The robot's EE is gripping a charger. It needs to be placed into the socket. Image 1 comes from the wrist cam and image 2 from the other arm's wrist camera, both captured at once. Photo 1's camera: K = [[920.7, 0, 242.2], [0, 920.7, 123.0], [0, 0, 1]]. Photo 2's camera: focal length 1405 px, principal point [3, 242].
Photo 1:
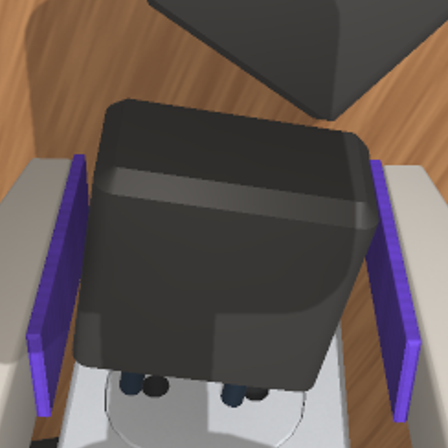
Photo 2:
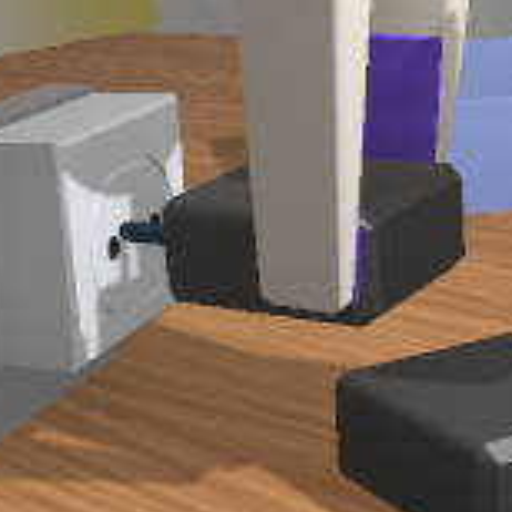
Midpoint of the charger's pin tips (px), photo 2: [151, 218]
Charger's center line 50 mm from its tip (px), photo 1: [229, 200]
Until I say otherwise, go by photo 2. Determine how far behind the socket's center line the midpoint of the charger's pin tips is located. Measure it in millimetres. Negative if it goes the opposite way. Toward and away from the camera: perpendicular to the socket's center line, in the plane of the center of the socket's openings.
3
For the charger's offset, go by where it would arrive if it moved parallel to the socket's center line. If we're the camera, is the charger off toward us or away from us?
away from us
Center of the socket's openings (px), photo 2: [134, 236]
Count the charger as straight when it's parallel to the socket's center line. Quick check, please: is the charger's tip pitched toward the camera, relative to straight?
No
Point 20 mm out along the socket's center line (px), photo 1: [205, 318]
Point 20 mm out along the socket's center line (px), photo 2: [223, 240]
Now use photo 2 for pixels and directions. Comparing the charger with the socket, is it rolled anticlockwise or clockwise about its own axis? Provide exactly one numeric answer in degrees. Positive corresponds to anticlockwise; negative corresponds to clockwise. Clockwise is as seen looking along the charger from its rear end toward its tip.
1.5
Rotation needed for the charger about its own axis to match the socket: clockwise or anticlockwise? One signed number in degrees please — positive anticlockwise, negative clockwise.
-1.5
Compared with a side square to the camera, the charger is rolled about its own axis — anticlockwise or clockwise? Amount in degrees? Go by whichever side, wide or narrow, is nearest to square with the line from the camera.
Anticlockwise, 18.7 degrees
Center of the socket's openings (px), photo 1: [205, 387]
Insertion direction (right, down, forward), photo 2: [-0.84, -0.05, 0.54]
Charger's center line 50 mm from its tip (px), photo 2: [368, 238]
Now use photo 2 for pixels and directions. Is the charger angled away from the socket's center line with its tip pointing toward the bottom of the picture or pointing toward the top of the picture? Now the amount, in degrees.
Up, 2.3 degrees
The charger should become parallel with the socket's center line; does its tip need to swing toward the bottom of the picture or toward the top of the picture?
Down
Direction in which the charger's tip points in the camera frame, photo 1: [-0.19, 0.77, 0.61]
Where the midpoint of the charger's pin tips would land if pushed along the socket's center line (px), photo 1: [181, 399]
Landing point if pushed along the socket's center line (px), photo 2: [142, 217]
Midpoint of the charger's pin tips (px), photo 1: [181, 393]
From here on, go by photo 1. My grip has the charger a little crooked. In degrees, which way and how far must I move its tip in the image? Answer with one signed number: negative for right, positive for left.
-9.5°
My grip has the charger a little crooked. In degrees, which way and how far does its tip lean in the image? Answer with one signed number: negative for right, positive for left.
9.5°
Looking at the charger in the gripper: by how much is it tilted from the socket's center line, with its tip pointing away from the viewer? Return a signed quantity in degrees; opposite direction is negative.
1.2
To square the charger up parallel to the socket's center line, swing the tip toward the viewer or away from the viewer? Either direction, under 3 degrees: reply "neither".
neither
